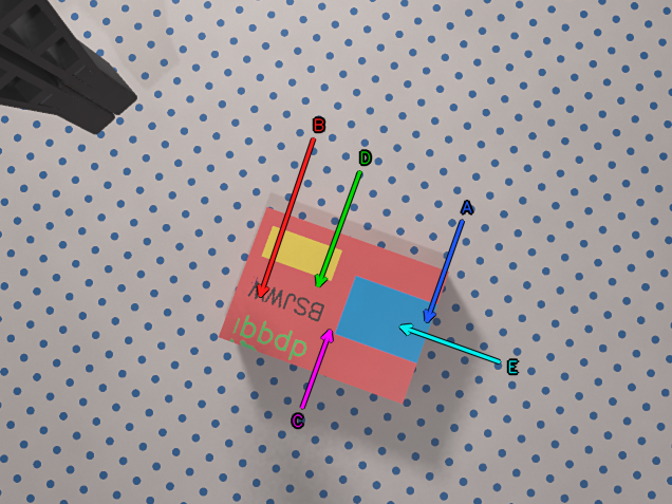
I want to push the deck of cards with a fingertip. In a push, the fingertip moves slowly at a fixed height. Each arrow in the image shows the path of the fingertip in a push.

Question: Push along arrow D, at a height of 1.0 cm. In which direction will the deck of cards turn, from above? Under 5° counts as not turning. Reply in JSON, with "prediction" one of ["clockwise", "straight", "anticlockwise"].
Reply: {"prediction": "anticlockwise"}

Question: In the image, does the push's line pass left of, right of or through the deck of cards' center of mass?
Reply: Left of it

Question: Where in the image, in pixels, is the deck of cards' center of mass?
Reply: (337, 303)

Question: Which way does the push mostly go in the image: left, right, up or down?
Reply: down

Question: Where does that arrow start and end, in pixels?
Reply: From (359, 172) to (318, 285)
